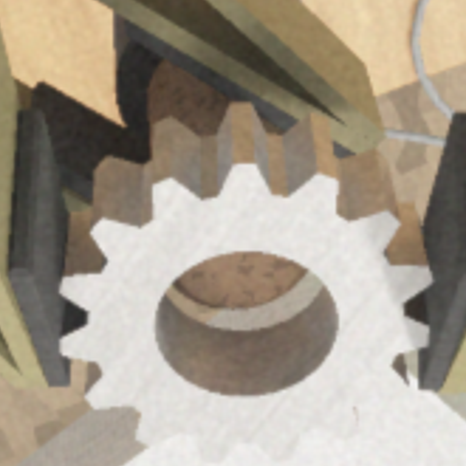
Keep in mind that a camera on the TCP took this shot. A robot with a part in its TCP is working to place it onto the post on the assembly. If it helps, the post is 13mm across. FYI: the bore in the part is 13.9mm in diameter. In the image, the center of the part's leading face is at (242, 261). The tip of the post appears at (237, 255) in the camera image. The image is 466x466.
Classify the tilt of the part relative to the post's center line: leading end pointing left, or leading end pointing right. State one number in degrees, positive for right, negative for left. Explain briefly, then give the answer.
Leading end at (242, 261)
10 mm back along its center line: (246, 339)
If it were straight, that would be at (253, 341)
The difference has a component of 6.0 px left
At about 13.49 px/mm, that's 6.0 / 13.49 = 0.4 mm
Its rear end leans asin(0.4 / 10) = 2° that way, so its leading end points right
Final answer: +2
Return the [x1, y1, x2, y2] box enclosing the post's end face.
[173, 201, 302, 306]
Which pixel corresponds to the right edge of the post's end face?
(302, 247)
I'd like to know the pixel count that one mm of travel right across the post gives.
12.5
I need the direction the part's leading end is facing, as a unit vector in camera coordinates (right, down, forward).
[-0.01, -0.64, 0.77]
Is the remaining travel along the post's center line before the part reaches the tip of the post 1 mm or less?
yes
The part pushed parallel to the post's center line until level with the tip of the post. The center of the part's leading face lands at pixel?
(242, 255)
